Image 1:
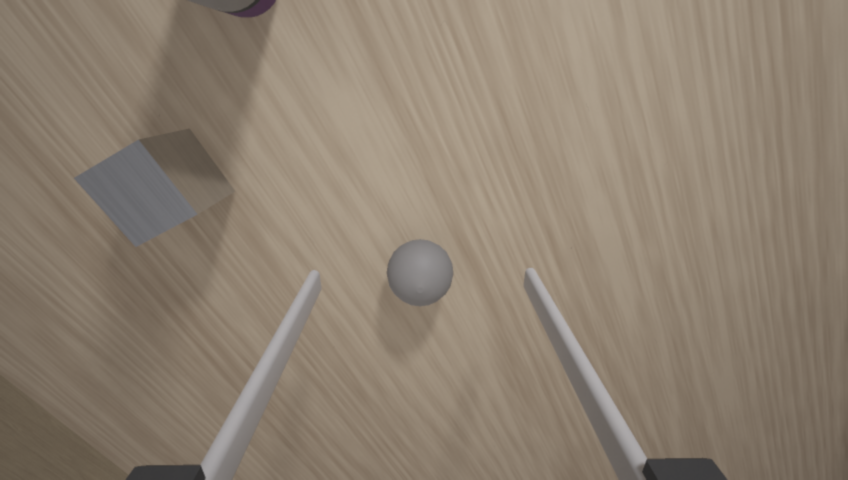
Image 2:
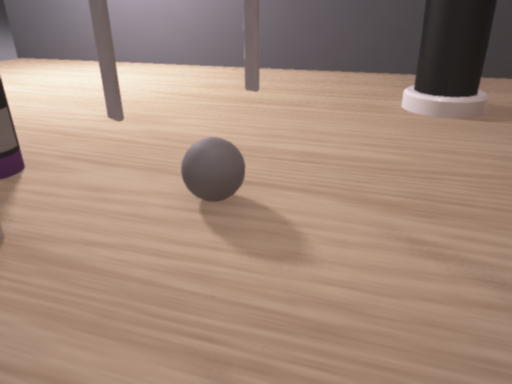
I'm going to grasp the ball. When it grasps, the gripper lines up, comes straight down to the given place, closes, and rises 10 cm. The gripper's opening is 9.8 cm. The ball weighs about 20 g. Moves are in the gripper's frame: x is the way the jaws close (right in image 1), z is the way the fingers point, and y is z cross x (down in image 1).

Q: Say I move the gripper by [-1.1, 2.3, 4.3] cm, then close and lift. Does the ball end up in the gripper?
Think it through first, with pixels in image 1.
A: Open fingertips: [325, 277] and [484, 275]
Their height above the table: 1.5 cm
Way in: clear.
The fingers overlap it by 2.4 cm from their tips.
Width at the pads: 3.9 cm
Once gripped, the pads press on it about 10° from head-on.
Weight: about 20 g
Center of mass: [420, 272], 0.5 cm horizontally from the middle of where it's gripped
The pads can hold that.
Answer: Yes.

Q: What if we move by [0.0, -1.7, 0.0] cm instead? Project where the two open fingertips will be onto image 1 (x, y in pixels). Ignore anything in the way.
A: [316, 248] and [527, 246]

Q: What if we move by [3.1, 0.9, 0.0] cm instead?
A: [386, 295] and [584, 292]
